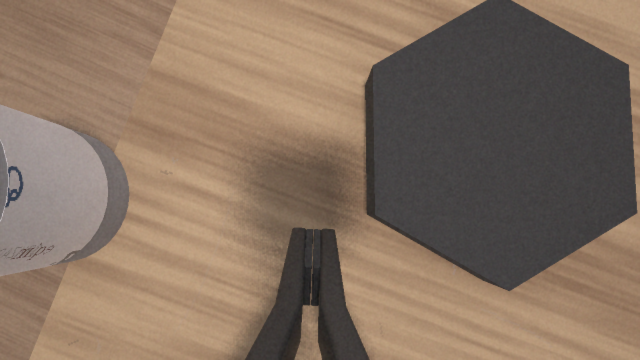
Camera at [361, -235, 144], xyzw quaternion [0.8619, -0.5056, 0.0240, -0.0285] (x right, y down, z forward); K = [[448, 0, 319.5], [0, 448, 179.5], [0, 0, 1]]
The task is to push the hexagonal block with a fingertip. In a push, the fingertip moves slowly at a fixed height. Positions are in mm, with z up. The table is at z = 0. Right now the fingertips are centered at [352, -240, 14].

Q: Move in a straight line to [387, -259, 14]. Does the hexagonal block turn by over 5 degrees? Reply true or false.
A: false

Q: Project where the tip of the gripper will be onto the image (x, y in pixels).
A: [428, 173]
